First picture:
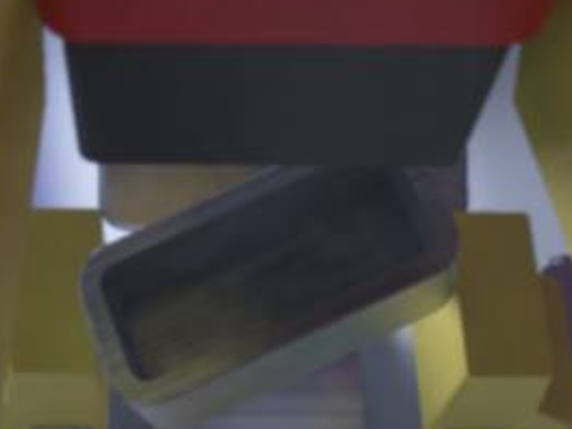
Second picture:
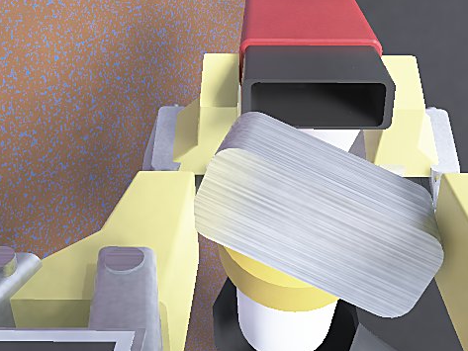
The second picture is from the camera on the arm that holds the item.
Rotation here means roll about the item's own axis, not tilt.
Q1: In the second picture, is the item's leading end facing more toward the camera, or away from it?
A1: away
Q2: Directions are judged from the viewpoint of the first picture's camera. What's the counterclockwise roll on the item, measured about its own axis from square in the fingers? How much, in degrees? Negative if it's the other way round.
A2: +23
